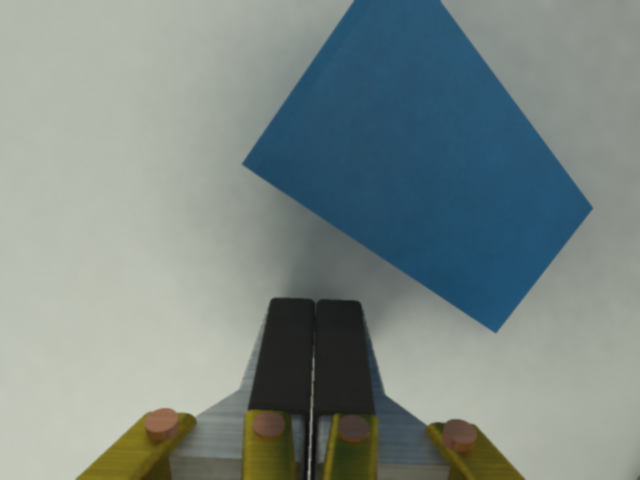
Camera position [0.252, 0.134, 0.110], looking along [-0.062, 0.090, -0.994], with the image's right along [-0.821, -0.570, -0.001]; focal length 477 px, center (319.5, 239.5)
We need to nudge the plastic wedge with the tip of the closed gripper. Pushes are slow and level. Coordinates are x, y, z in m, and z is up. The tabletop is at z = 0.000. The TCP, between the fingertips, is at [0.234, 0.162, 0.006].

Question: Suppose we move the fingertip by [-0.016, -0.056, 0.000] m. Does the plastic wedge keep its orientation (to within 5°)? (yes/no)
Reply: no

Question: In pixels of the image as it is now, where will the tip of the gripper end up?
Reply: [525, 171]

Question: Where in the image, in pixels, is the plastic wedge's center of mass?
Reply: [409, 163]

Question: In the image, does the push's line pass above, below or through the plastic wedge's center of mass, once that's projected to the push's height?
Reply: Below it

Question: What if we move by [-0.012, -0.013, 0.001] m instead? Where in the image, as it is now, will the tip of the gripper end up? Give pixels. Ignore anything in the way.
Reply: [392, 320]
